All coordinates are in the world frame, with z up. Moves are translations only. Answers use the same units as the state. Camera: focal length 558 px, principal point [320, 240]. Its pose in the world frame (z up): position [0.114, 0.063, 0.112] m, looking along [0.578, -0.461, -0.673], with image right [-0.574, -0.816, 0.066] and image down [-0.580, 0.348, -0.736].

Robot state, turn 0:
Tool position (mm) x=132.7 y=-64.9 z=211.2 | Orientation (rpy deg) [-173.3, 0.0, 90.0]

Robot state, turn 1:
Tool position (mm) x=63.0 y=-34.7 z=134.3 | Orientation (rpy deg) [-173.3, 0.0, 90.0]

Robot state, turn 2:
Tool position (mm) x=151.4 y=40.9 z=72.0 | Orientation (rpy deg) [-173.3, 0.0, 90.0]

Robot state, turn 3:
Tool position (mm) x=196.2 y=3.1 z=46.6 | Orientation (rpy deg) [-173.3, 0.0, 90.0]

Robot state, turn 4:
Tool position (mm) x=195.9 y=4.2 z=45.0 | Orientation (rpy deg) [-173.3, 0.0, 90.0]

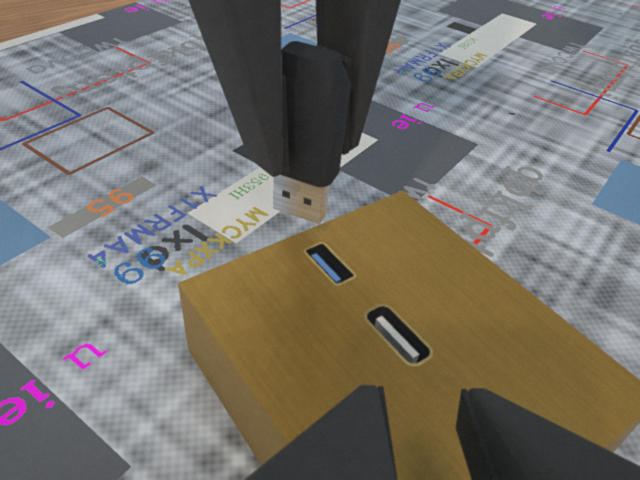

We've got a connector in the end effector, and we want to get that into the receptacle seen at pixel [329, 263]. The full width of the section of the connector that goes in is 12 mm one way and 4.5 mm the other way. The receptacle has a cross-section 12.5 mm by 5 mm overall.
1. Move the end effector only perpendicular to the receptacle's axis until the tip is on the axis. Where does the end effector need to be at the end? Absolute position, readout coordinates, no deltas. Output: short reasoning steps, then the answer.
Now at x=195.9 y=4.2 z=45.0
Move by x=-13.3 y=0.5 z=0.0
x: 195.9 - 13.3 = 182.6
y: 4.2 + 0.5 = 4.7
z: 45.0 + 0.0 = 45.0
So: x=182.6 y=4.7 z=45.0
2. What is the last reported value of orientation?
[-173.3, 0.0, 90.0]
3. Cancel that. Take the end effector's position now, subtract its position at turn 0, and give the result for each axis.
x=63.2 y=69.1 z=-166.2
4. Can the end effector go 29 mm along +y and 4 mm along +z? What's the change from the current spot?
x=0.0 y=29.0 z=4.0
